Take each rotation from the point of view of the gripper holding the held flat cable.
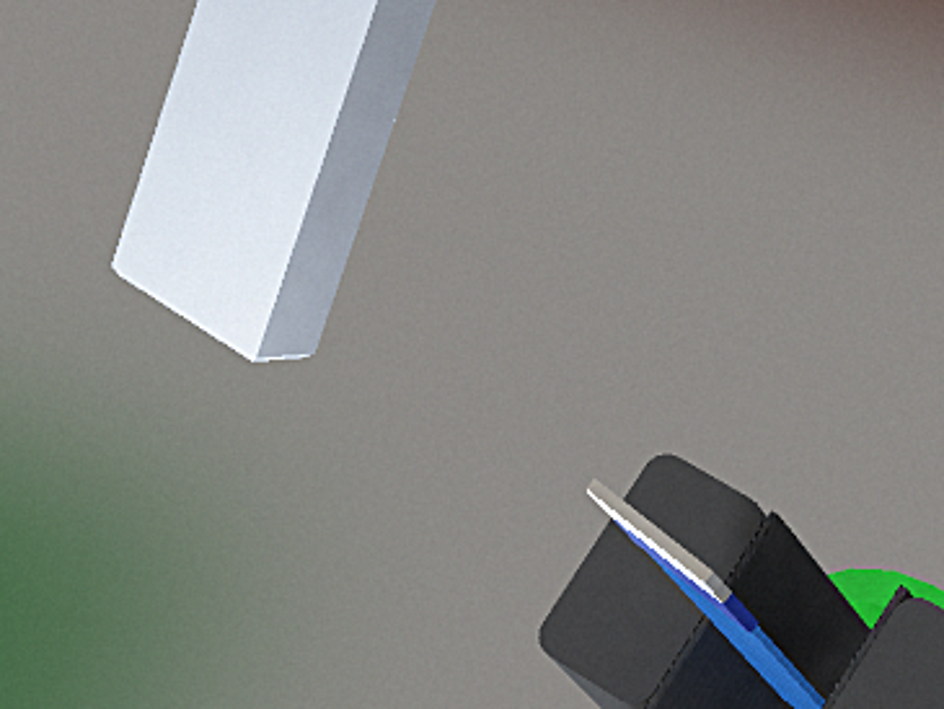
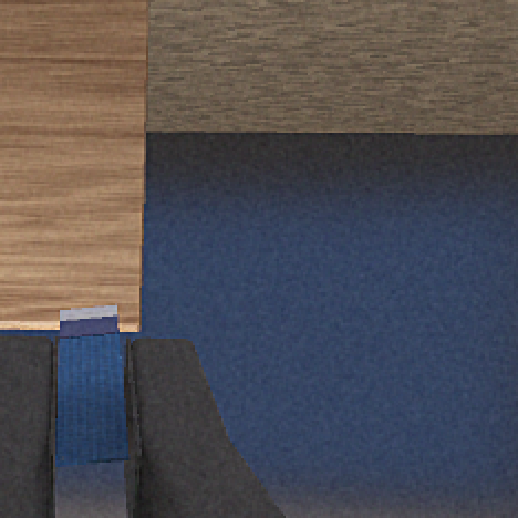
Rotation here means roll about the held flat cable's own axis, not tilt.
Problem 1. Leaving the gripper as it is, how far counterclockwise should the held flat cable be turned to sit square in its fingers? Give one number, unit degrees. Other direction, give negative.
-7.2
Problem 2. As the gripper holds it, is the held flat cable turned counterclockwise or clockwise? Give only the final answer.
counterclockwise
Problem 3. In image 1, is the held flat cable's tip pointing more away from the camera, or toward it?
toward
